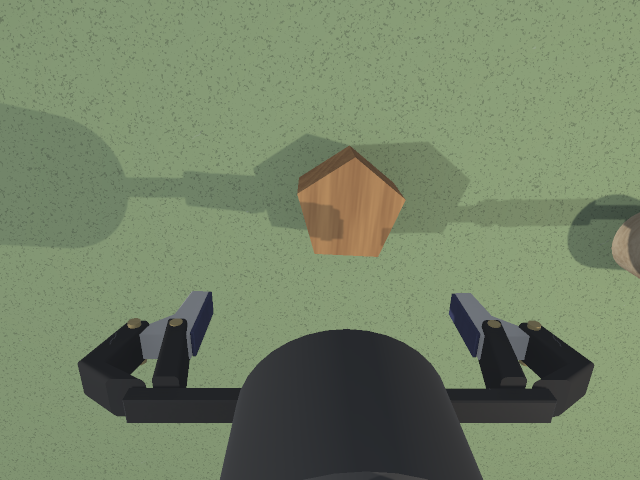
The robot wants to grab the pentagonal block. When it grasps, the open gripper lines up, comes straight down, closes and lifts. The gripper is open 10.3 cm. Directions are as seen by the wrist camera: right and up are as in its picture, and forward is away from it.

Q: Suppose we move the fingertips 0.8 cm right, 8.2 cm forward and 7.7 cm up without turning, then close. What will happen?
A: It slips out as the fingers close.

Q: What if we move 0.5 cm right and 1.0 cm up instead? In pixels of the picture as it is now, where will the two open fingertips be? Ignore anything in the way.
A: (224, 279) and (461, 281)

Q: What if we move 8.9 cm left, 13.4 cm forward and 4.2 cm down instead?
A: (137, 332) and (276, 333)

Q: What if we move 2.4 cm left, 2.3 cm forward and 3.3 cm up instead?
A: (175, 226) and (387, 228)
